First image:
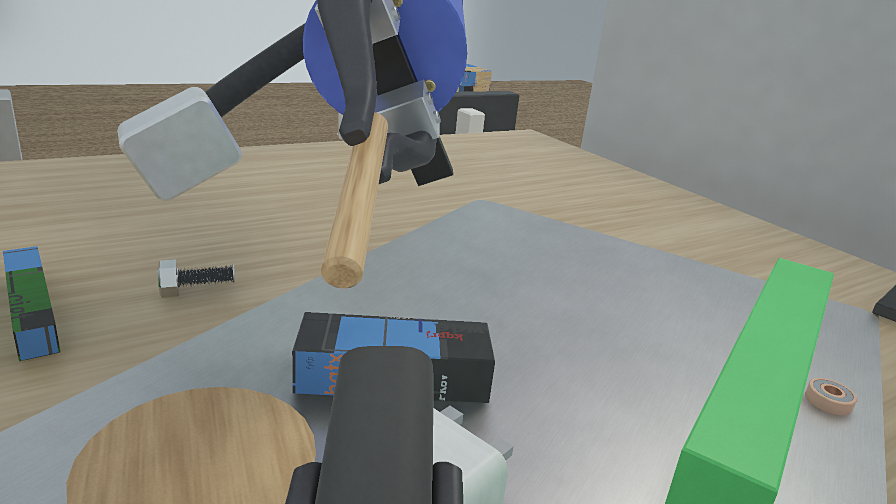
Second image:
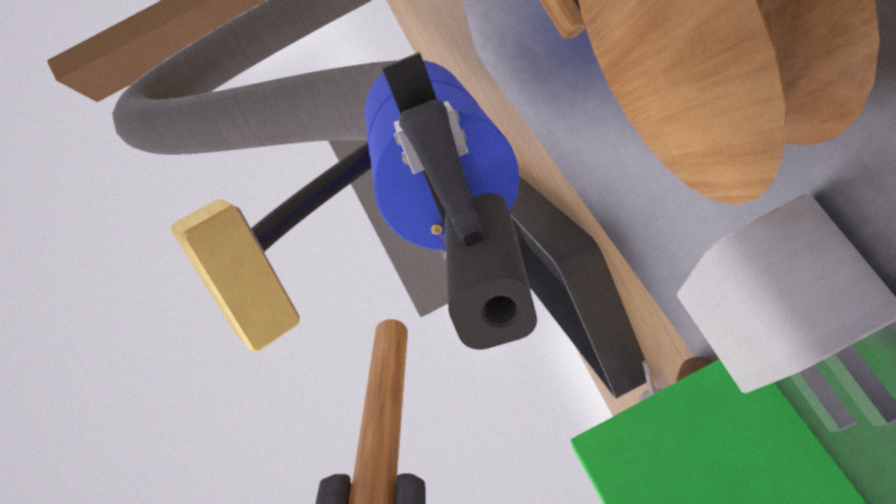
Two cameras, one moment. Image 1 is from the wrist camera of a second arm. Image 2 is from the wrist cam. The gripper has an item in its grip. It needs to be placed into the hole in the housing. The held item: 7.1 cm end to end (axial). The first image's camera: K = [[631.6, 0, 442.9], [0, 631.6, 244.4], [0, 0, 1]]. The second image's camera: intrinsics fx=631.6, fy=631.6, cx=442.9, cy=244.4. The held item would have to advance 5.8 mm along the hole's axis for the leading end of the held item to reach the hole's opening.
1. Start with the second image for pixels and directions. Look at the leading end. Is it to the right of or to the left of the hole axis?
Left

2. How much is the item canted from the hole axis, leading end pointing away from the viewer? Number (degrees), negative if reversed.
-1

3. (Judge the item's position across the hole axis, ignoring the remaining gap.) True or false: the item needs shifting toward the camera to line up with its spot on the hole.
True

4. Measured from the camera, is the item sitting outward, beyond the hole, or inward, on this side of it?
Outward
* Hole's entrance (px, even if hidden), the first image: (385, 388)
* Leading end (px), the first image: (341, 276)
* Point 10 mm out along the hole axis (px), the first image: (388, 356)
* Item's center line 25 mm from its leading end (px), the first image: (355, 209)
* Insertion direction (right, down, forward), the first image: [0.01, 0.59, -0.81]
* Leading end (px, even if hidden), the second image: (391, 329)
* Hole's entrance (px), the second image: (500, 311)
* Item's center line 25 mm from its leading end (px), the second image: (384, 394)
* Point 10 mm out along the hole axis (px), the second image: (504, 332)
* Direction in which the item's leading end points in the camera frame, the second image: [0.00, -0.48, 0.88]
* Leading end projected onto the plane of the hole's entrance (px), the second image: (393, 317)
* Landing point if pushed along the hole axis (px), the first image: (337, 294)

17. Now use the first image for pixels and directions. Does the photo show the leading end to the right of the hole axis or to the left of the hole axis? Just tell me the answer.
Left

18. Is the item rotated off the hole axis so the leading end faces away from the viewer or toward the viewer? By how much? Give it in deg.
Away, 1°
